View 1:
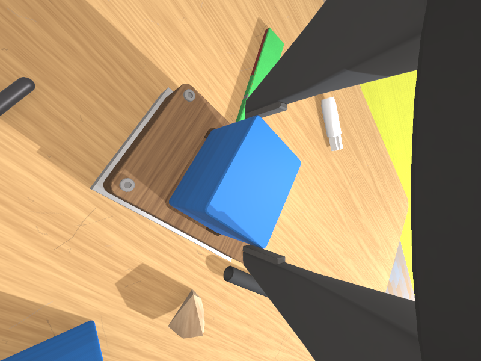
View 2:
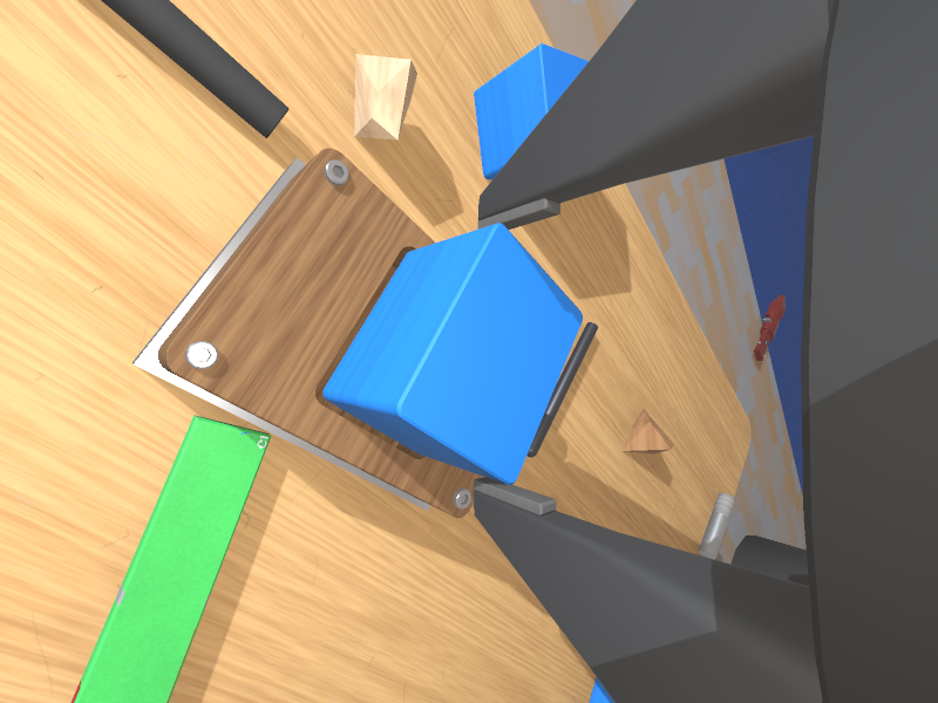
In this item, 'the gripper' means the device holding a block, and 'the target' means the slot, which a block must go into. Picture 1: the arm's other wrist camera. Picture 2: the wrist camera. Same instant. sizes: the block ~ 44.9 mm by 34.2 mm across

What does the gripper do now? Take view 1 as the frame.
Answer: It's lined up and straight, so slide it straight in.
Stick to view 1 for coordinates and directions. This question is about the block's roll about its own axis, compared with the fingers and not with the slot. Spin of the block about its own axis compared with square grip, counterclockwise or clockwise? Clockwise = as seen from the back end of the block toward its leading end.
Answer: Clockwise
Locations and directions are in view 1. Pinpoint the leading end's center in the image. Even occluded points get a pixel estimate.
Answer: (216, 182)
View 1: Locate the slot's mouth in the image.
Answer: (215, 182)
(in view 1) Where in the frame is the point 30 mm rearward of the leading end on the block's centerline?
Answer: (253, 182)
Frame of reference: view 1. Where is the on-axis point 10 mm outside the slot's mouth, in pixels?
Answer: (226, 182)
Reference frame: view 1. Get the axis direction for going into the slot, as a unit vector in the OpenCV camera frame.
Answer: [-0.61, 0.00, 0.79]
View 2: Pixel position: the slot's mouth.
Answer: (415, 353)
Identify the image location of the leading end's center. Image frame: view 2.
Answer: (416, 353)
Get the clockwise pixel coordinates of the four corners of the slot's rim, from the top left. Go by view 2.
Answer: (407, 240), (494, 320), (423, 463), (309, 397)
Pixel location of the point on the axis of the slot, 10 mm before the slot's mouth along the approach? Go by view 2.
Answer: (436, 354)
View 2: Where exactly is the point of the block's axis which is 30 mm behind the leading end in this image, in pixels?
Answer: (490, 355)
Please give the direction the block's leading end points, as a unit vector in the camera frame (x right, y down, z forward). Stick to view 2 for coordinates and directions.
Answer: [-0.63, -0.01, 0.78]
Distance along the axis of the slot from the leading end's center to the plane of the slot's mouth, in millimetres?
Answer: 0.3 mm
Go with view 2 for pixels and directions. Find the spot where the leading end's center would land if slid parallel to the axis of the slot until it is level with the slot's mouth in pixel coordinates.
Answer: (415, 353)
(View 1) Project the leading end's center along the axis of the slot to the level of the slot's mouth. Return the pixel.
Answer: (215, 182)
